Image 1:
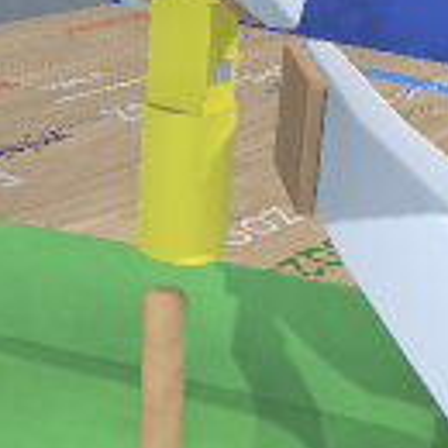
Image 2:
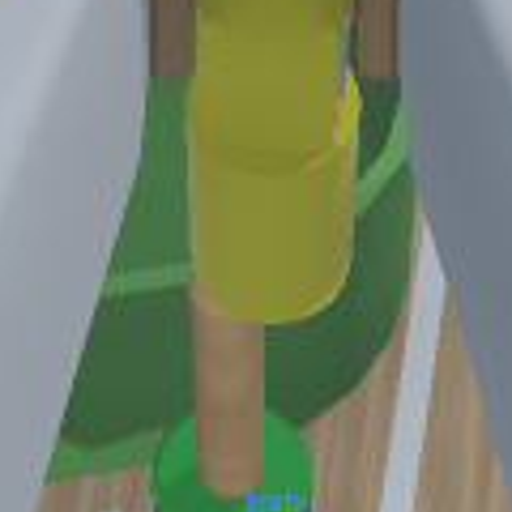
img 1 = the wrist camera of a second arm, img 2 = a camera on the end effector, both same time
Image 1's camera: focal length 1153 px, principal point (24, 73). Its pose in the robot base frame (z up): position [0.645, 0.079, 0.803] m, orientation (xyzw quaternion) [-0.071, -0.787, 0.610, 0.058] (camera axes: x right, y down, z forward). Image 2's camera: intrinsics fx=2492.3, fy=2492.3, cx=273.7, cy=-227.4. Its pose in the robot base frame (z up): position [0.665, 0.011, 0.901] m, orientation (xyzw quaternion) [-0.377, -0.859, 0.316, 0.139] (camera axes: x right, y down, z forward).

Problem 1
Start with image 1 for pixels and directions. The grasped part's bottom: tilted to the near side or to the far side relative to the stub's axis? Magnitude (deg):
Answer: near side, 1°
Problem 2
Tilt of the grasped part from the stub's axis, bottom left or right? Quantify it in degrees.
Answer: left, 1°
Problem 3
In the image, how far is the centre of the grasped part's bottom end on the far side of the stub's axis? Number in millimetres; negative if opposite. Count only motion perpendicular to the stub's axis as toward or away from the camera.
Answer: -4
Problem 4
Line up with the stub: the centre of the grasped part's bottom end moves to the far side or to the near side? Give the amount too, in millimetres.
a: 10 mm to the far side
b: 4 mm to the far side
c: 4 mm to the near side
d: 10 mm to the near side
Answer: b
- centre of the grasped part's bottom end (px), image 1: (181, 248)
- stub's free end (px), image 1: (166, 289)
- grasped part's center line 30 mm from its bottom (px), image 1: (195, 12)
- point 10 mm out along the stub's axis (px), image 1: (168, 216)
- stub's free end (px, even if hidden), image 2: (226, 275)
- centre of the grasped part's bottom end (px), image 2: (271, 254)
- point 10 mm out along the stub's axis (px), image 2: (224, 204)
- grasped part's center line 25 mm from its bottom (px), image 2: (273, 46)
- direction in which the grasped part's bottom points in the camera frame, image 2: [0.00, 0.67, 0.75]
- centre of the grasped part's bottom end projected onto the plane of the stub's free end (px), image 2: (271, 305)
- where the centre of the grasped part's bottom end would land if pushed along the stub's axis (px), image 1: (179, 302)
